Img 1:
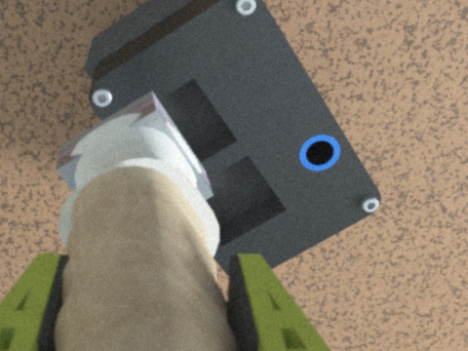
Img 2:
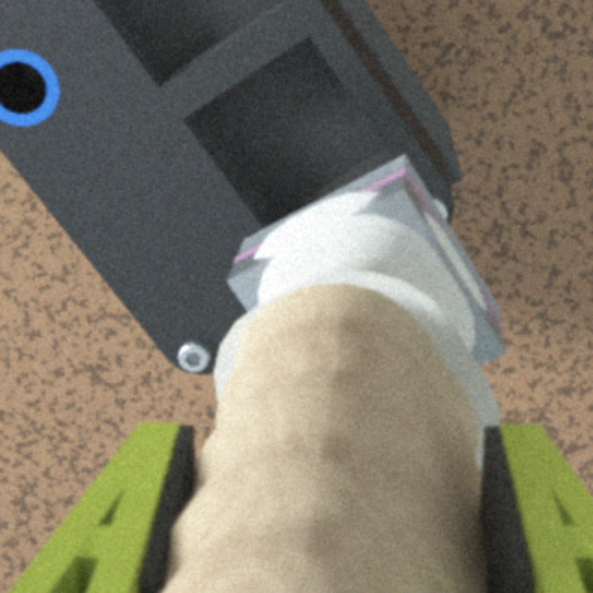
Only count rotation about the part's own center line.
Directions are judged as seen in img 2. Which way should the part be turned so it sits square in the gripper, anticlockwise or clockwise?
Clockwise
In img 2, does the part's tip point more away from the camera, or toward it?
Away
